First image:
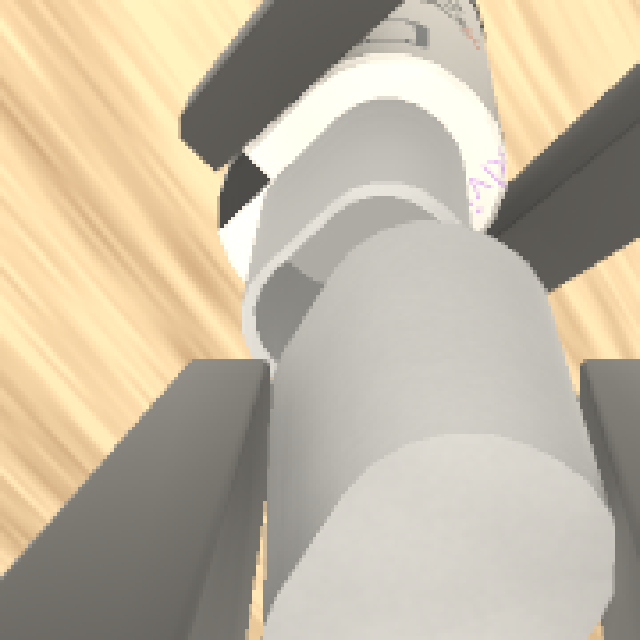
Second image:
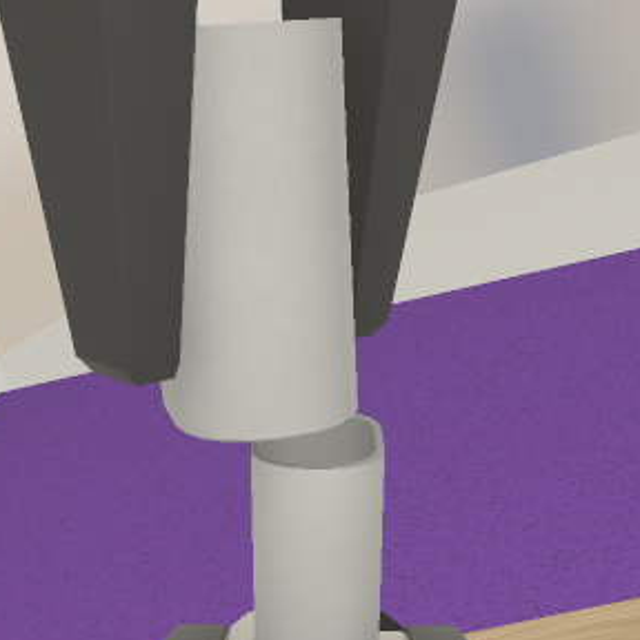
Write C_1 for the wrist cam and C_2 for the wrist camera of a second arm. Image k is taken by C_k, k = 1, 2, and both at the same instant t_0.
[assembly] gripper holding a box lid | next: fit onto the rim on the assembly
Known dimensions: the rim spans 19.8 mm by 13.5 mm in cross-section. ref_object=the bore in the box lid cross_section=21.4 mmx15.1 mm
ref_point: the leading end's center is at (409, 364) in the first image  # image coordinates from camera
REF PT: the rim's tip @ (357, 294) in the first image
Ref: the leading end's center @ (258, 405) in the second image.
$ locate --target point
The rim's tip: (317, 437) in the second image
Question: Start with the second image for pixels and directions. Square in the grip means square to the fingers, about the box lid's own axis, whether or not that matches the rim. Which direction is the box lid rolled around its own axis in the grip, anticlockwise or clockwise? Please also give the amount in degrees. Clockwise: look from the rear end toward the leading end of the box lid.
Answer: 31° clockwise

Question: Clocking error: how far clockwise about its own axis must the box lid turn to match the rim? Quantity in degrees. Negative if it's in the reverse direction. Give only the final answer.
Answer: 15

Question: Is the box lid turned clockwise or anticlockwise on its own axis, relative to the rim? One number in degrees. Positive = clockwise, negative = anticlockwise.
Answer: -15

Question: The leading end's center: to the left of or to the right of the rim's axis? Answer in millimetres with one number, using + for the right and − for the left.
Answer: -6.1

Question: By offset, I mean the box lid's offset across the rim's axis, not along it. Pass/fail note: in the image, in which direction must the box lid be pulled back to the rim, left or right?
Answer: Right

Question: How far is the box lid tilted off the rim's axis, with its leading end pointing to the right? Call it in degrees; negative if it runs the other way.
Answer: 3

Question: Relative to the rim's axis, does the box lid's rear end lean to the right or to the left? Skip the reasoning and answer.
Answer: left

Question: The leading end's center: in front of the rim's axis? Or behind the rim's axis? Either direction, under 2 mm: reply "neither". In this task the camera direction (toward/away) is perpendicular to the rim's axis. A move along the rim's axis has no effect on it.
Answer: neither
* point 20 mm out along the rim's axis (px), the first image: (353, 397)
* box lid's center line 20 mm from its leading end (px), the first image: (424, 489)
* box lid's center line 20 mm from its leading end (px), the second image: (241, 200)
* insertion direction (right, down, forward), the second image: [-0.01, 0.89, 0.46]
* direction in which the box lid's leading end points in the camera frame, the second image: [0.05, 0.89, 0.46]
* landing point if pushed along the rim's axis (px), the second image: (258, 436)
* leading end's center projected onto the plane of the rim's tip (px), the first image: (409, 348)
